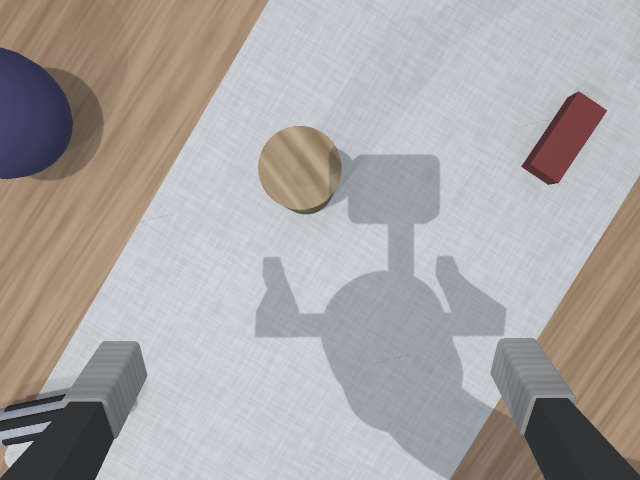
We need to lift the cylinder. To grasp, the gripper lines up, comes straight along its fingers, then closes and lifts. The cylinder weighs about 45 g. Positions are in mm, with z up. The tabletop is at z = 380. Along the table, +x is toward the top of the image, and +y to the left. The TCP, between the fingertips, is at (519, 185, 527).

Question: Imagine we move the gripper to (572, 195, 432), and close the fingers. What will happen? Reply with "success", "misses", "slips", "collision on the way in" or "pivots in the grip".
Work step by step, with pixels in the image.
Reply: Open fingertips: (205, 184) and (391, 183)
Their height above the table: 52 mm
Way in: clear.
The fingers overlap it by 36 mm from their tips.
Width at the pads: 32 mm
Once gripped, the pads press on it head-on.
Weight: about 45 g
Center of mass: (303, 179)
The pads can hold that.
Answer: success

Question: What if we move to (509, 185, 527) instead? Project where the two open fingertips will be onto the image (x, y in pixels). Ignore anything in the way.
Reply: (144, 396) and (492, 393)

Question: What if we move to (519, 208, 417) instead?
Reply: (188, 290) and (360, 289)
